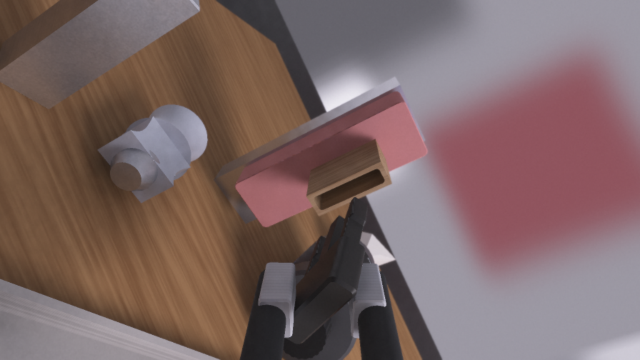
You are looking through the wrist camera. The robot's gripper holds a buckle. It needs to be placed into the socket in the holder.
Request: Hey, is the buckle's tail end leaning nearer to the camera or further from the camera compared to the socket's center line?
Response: Further
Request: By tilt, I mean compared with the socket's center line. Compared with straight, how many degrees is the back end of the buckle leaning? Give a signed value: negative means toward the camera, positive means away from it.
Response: +5.4°
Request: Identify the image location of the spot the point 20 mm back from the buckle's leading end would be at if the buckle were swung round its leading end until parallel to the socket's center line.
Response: (341, 255)
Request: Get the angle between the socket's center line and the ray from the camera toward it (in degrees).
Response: 27.9
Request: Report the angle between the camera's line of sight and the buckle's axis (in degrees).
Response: 39.7
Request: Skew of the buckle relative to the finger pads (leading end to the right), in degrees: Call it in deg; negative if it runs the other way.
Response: 13.0
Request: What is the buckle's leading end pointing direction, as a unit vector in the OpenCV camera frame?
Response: [0.23, -0.52, 0.82]
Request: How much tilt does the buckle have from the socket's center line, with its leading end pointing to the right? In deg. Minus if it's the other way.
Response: 11.0
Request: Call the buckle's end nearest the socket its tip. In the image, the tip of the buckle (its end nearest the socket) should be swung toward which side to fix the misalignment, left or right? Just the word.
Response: left
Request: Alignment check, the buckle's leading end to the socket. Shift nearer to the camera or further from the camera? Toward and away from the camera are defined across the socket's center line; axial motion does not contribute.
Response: Nearer
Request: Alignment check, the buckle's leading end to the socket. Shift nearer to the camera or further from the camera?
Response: Nearer
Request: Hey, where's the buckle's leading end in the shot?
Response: (341, 223)
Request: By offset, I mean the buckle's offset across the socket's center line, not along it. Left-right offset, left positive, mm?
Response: 3.0 mm
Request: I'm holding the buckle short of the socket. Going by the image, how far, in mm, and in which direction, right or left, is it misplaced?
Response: 3.0 mm, left
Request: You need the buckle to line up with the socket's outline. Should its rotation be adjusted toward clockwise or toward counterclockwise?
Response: It should be adjusted toward clockwise.
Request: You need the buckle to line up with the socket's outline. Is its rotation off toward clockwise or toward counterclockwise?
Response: It's off toward counterclockwise.
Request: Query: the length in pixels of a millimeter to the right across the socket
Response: 2.3
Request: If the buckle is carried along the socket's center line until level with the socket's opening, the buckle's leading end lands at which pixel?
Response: (341, 195)
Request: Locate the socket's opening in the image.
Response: (348, 190)
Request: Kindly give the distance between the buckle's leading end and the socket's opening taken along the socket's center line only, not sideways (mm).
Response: 22.6
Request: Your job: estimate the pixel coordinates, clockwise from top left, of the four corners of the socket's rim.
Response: (312, 198), (378, 167), (385, 182), (320, 211)
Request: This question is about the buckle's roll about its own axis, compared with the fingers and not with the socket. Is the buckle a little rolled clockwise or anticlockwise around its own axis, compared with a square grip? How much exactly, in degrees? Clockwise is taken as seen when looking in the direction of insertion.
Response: 30.8° clockwise
